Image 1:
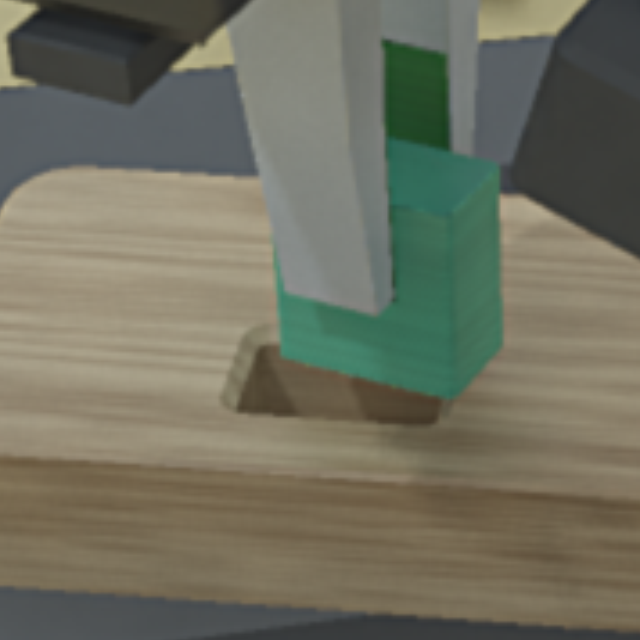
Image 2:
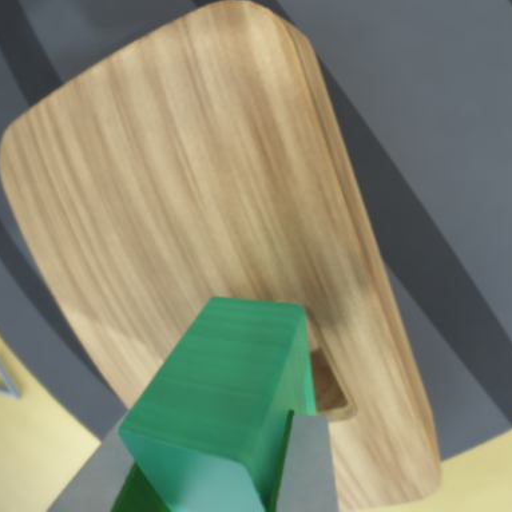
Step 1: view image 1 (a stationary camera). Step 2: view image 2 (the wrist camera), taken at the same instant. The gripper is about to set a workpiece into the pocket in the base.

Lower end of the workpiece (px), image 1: x=392, y=350
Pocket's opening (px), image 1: x=344, y=373
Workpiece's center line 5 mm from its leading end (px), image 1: x=391, y=319
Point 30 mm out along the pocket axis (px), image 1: x=330, y=194
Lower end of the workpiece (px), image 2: x=265, y=363
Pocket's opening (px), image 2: x=285, y=373
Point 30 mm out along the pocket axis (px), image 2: x=252, y=511
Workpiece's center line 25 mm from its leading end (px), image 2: x=216, y=484
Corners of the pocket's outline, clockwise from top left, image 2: x=214, y=324, x=298, y=306, x=350, y=413, x=276, y=424
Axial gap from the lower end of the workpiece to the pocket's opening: 4.8 mm
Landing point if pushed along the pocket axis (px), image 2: x=271, y=346
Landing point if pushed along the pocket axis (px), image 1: x=394, y=378
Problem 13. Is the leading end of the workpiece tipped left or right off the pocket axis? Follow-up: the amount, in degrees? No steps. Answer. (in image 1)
Left, 1°
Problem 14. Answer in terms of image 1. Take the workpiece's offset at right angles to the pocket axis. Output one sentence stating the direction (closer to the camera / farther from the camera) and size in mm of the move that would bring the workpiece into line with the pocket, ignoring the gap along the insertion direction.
Move it 1.7 mm farther from the camera.
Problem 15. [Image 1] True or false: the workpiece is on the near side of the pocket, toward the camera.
True
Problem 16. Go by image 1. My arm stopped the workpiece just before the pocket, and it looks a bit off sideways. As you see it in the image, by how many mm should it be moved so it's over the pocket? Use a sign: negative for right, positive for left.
+6.8 mm
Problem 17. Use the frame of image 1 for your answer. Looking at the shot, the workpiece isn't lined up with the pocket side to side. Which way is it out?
Right
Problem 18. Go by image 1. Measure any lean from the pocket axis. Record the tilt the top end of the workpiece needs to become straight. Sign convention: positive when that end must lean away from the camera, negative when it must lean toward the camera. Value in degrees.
-4°
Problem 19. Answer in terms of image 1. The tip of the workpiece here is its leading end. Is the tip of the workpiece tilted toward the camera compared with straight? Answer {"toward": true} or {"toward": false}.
{"toward": true}
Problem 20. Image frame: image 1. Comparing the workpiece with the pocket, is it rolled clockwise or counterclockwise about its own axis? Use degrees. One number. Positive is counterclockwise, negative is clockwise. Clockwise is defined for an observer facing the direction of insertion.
-17
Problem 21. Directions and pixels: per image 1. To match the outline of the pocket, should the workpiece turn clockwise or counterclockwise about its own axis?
Counterclockwise
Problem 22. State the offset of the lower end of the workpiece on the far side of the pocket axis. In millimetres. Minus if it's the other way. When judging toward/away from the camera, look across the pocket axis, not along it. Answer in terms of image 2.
-5.8
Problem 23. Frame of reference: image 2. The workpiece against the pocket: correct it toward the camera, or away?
away
